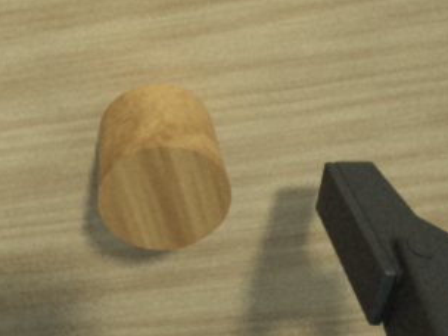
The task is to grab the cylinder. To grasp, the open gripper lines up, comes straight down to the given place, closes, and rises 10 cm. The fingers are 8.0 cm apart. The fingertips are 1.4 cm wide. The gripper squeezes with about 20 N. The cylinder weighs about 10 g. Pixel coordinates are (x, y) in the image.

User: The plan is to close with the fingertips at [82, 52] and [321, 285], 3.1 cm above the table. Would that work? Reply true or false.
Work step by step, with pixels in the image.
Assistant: Way in: clear.
Between the pads: nothing. They close 0.6 cm short of it.
Answer: false
